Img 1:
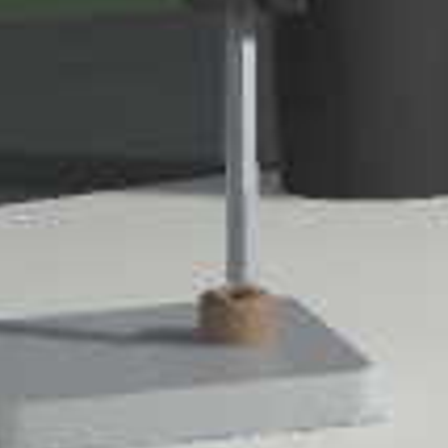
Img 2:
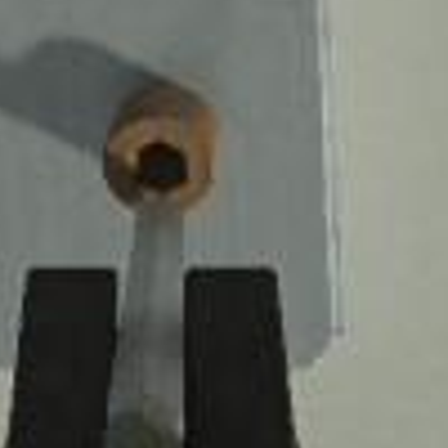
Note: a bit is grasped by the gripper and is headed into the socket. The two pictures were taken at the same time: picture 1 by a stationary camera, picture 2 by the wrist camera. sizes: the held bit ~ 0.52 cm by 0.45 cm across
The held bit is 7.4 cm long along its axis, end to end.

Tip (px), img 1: (241, 284)
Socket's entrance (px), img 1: (234, 294)
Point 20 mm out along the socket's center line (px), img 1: (228, 171)
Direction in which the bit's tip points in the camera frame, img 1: [0.00, 1.00, 0.03]
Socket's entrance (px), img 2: (158, 167)
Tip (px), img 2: (160, 220)
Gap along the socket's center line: 2.6 mm
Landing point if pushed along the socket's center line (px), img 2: (163, 208)
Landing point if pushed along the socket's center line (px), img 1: (242, 300)
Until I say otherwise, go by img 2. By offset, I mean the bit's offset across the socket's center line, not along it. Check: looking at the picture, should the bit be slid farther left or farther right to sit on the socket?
Farther left
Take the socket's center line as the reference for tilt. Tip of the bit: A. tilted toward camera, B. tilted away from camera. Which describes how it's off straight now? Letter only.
B
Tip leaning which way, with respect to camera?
Away from the camera.
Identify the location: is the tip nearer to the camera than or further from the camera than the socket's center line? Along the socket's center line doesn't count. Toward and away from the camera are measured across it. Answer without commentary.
Further
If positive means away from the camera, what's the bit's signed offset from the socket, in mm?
+4.2 mm
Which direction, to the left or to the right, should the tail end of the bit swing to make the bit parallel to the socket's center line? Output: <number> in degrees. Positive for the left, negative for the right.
1
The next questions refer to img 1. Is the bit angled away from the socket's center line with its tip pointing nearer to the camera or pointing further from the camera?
Nearer
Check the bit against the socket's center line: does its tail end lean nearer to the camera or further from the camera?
Further
